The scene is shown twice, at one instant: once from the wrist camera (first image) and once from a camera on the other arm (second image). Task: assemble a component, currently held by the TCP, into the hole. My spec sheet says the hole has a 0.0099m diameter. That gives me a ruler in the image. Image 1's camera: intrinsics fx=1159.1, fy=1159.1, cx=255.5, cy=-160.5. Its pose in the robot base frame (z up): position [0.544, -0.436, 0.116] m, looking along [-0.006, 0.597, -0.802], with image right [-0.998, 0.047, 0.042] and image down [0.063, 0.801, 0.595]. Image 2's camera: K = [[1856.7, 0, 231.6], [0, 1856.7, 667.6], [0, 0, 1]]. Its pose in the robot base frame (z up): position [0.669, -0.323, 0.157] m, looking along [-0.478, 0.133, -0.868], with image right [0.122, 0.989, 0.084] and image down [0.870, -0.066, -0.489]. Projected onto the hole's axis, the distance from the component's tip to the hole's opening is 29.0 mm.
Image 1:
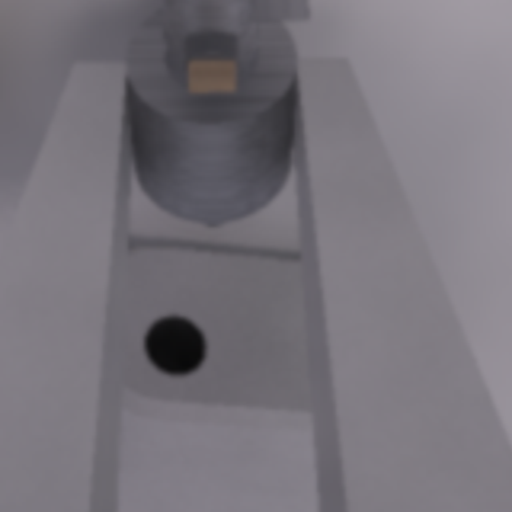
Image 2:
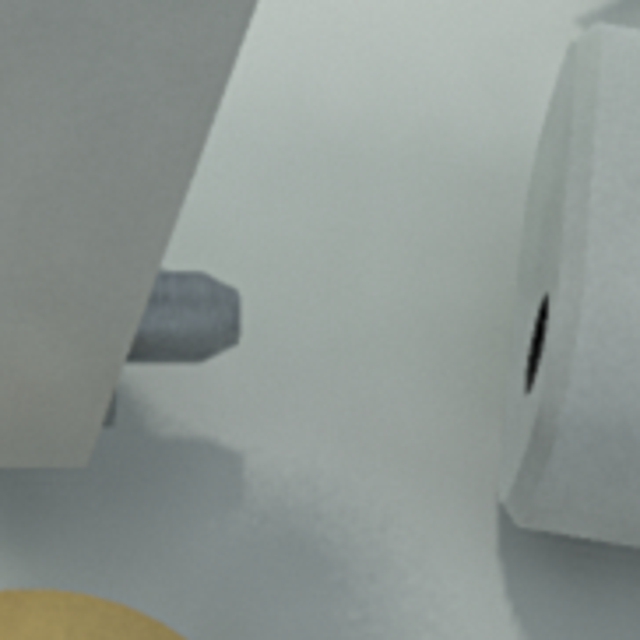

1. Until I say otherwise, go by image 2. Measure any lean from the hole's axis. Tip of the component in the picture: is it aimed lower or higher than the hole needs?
higher
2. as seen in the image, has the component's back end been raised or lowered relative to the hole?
it's been lowered.
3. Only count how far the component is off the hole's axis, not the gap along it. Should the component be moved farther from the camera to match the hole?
No
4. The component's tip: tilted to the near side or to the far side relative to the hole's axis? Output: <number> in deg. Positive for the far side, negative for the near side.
8
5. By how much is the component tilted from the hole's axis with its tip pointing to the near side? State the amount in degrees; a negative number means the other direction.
-8
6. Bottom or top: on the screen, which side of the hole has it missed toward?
bottom
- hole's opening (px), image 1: [175, 345]
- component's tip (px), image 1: [213, 210]
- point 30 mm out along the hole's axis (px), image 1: [215, 228]
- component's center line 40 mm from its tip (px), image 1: [211, 9]
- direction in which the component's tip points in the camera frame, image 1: [-0.01, 0.80, 0.60]
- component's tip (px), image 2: [238, 317]
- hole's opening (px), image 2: [536, 344]
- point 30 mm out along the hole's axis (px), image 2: [231, 291]
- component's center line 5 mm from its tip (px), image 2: [187, 317]
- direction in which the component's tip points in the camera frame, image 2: [0.99, -0.01, 0.11]
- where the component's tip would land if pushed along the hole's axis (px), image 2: [528, 368]
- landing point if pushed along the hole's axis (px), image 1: [176, 323]
